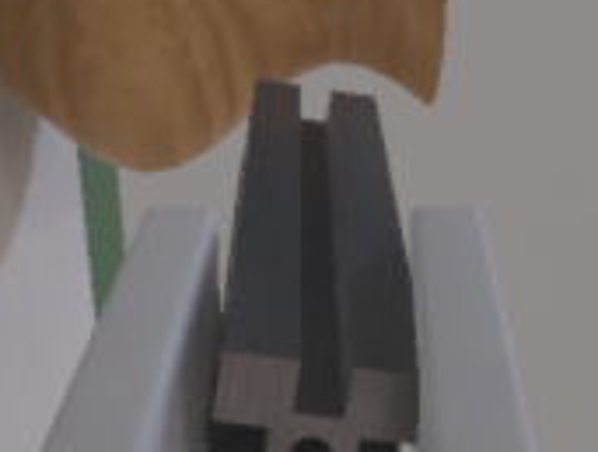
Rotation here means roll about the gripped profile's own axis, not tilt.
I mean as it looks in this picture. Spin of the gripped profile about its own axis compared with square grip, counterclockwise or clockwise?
clockwise
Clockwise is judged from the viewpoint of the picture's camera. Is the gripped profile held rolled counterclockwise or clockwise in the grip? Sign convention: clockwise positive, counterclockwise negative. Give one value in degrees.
10.2
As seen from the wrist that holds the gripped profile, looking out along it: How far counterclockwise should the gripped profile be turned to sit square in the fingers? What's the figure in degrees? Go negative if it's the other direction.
10.2
